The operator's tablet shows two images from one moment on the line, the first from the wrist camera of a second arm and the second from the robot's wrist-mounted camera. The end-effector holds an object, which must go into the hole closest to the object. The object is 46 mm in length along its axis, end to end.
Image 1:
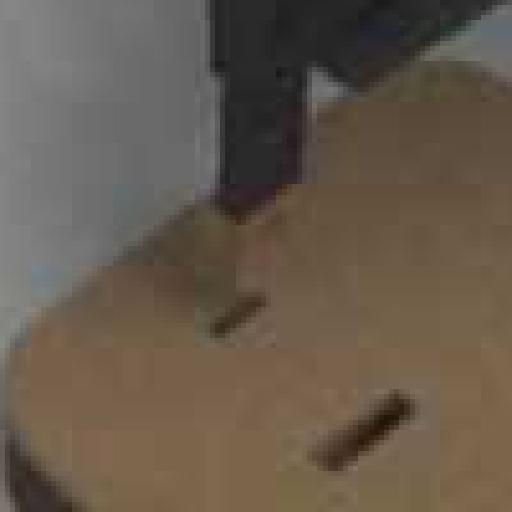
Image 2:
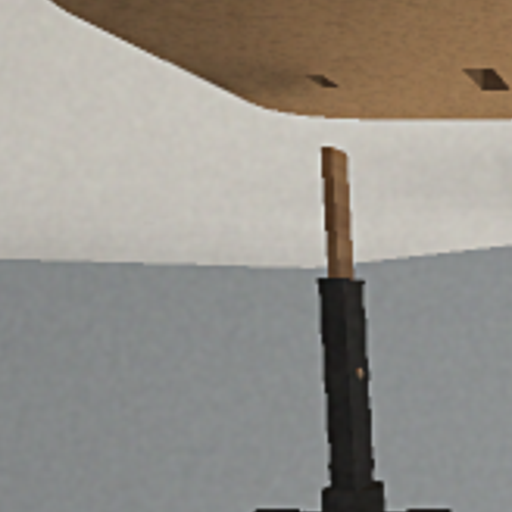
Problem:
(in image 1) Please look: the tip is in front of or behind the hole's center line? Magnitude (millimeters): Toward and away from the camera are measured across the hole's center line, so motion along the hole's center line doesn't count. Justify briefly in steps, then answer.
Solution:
Image 1: tip at x=255, y=275, hole at x=236, y=315
Image 2: tip at x=334, y=149, hole at x=321, y=80
Let g be the gap along the axis, d the offset away from image 1's camera, and s the offset to the right in image 1
s ≈ 1.4 mm
In image 1 it looks 3.3 mm out along the axis: 0.56 g + 0.83 d = 3.3
In image 2 it looks 5.7 mm out along the axis: 0.98 g - 0.09 d - 0.16 s = 5.7
Solving: g = 6.0 mm, d = -0.1 mm
=> 0.1 mm in front

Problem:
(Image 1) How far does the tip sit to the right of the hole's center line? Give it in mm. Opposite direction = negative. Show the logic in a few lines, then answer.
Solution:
Tip at x=255, y=275, hole at x=236, y=315
Gap along the axis ≈ 6.1 mm
Pushed straight in, it lands at x=253, y=317
Its miss has a component of 17.2 px to the right
Scale that way ≈ 12.39 px/mm
Offset = 17.2 / 12.39 = 1.4 mm
=> 1.4

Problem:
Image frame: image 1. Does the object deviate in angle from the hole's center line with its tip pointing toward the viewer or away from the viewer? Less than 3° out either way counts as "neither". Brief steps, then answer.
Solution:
If it were straight, the object would be seen about 35° from end-on
It's seen about 34° from end-on
Its rear end leans 35 - 34 = 1° toward the viewer, so its tip points away from the viewer
=> neither

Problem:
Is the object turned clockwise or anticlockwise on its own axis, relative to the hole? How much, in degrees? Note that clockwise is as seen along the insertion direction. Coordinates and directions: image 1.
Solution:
1° clockwise

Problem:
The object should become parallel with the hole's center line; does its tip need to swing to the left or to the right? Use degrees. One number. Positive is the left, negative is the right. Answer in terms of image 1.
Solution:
0

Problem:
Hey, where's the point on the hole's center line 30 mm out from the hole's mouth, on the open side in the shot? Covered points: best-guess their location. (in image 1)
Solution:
x=248, y=89

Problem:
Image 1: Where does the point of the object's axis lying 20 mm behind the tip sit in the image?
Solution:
x=263, y=125

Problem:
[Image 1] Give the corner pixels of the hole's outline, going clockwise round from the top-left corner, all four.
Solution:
x=203, y=328, x=254, y=290, x=268, y=302, x=217, y=340

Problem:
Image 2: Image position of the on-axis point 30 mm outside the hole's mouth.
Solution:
x=339, y=415

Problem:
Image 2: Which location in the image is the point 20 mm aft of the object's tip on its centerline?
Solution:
x=346, y=373

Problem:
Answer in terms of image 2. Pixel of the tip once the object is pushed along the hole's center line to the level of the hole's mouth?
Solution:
x=330, y=78
